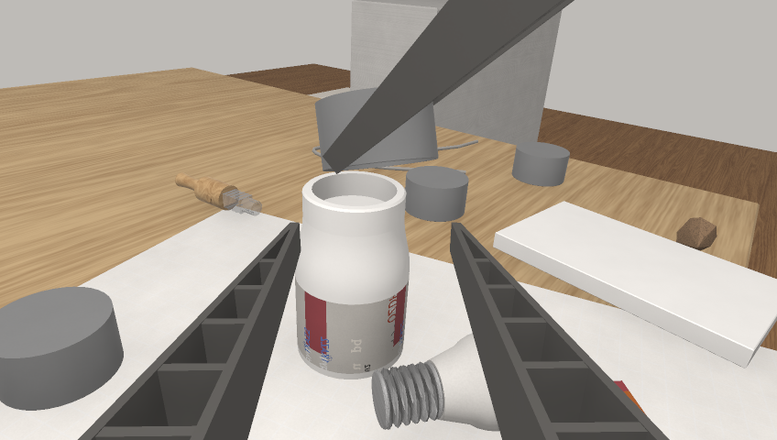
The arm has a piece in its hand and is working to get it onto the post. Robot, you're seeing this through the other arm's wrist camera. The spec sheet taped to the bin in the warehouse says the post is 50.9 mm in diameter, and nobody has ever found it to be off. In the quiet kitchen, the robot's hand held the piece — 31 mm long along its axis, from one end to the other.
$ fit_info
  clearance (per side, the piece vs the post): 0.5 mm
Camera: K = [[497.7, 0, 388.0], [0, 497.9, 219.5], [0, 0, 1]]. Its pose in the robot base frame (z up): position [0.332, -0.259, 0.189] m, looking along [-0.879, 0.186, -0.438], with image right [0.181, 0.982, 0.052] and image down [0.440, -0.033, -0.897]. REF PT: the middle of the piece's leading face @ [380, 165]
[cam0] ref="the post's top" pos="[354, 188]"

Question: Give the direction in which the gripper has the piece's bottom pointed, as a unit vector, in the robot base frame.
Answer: [0.39, 0.09, -0.91]

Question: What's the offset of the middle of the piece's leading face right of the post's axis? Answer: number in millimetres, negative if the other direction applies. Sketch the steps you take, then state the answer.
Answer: Bottom at [380, 165], post at [354, 188]
Gap along the axis ≈ 12.6 mm
Pushed straight on, it lands at [379, 189]
Its miss has a component of 24.8 px right
Scale that way ≈ 2.04 px/mm
Offset = 24.8 / 2.04 = 12.2 mm
Answer: +12.2

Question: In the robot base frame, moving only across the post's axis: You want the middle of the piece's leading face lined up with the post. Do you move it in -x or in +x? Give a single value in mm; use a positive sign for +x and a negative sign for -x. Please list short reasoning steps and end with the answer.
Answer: Move right ≈ -12.2 mm, along [0.16, 0.99, 0.00]
Move away from the camera ≈ -0.4 mm, along [-0.99, 0.16, 0.00]
x: -12.2 × 0.16 + -0.4 × -0.99 = -1.6 mm
Answer: -1.6

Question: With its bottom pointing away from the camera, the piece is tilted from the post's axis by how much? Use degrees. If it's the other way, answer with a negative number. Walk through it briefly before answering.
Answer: Bottom at [380, 165]
10 mm back along its center line: [378, 144]
If it were straight, that would be at [381, 145]
The difference has a component of 2.4 px away from the camera
At about 0.64 px/mm, that's 2.4 / 0.64 = 3.8 mm
Its top leans asin(3.8 / 10) = 22° that way, so its bottom points toward the camera
Answer: -22

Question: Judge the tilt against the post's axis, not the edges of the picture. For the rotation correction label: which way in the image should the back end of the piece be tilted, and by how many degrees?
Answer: Right, 9°

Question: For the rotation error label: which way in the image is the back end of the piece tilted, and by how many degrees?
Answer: Left, 9°

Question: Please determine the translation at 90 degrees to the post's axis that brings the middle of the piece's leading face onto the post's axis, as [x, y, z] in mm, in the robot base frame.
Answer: [-1.6, -12.1, 0.0]

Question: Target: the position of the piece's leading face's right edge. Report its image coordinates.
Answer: [437, 158]

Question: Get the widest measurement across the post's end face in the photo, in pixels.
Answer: 100 px

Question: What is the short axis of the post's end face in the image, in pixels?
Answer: 39 px

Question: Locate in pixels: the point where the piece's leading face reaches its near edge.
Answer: [378, 162]

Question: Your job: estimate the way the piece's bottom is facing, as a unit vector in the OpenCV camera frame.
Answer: [0.11, 0.99, 0.07]

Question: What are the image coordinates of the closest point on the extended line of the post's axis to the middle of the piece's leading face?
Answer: [355, 164]
